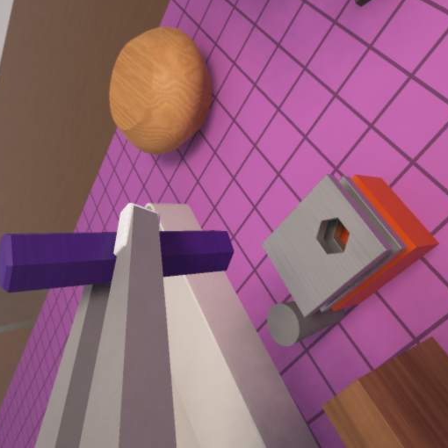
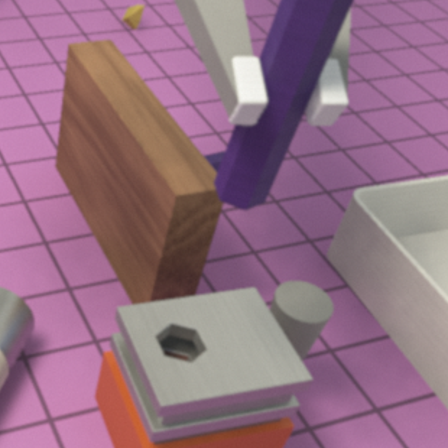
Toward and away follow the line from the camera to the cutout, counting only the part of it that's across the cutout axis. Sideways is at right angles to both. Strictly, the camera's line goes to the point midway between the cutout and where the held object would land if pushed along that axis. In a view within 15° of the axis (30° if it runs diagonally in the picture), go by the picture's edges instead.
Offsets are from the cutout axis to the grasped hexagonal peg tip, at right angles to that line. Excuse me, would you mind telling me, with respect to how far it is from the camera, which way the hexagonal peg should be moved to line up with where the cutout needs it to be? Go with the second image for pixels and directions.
Nearer the camera
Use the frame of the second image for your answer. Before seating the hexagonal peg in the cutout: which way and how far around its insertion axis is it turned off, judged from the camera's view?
clockwise 10.3°
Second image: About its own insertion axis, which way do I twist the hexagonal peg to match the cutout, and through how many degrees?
Counterclockwise, through 10.3 degrees.
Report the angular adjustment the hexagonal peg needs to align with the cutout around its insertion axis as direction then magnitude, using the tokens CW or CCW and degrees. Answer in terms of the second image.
CCW 10.3
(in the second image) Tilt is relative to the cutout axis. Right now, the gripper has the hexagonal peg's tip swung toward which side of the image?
Left
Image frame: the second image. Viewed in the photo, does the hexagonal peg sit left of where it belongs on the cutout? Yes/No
No
